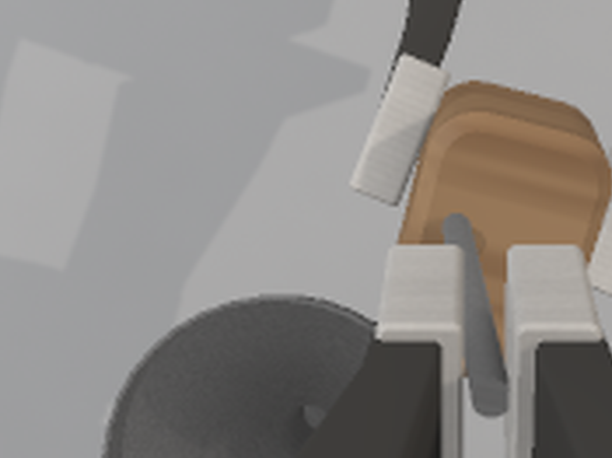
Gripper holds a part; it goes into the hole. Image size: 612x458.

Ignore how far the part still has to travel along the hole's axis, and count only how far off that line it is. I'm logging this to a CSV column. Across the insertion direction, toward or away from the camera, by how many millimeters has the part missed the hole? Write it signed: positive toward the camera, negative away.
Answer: 3
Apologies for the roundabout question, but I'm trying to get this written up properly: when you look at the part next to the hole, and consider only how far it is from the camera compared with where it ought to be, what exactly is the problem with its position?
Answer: It's too close to the camera
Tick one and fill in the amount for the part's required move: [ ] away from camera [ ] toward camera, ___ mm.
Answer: Away from camera, 3 mm
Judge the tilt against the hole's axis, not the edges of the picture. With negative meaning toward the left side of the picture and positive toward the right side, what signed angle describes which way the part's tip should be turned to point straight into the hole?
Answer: +3.3°
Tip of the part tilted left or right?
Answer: Left
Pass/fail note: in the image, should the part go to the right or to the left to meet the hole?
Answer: To the right
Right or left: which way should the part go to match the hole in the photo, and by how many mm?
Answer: Right, 2 mm
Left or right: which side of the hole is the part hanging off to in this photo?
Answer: left
